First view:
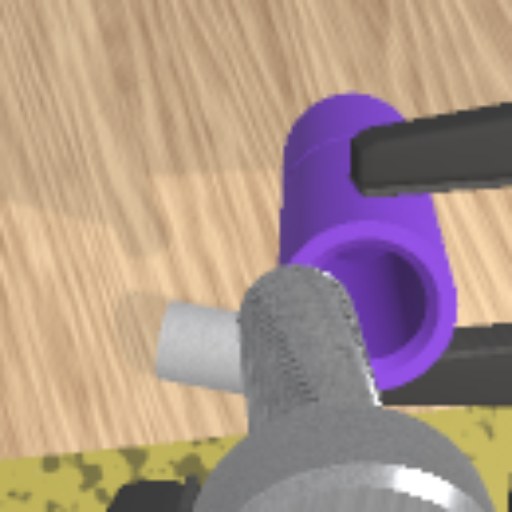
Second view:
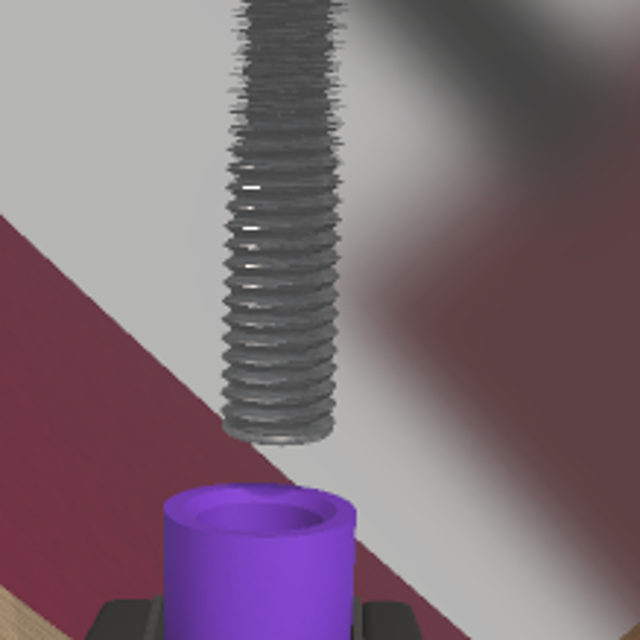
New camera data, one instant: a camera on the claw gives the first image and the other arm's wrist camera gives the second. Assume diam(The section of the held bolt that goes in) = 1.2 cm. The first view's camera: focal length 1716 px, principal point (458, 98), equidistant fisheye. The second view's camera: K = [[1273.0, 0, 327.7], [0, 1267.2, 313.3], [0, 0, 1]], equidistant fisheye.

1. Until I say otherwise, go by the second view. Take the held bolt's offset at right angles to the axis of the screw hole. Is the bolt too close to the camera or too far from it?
Too far

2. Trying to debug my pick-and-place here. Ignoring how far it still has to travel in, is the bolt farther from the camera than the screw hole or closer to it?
Farther

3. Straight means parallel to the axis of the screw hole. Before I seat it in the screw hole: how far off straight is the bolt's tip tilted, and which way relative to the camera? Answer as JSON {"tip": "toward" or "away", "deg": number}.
{"tip": "away", "deg": 4}

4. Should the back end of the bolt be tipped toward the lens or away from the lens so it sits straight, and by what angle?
Away from the lens, 4°

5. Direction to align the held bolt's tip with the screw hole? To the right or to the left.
Left

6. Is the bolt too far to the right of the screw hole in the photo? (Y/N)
Y
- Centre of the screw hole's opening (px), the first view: (367, 307)
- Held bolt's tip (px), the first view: (295, 317)
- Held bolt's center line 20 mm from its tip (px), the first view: (310, 391)
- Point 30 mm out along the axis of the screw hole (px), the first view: (379, 420)
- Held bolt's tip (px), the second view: (277, 429)
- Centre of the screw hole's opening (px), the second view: (259, 508)
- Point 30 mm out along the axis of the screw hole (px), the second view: (267, 204)
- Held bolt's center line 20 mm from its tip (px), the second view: (282, 238)
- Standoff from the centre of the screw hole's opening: 6 mm
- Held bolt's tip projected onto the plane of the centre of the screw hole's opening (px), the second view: (276, 488)
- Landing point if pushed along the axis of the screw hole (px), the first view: (295, 297)
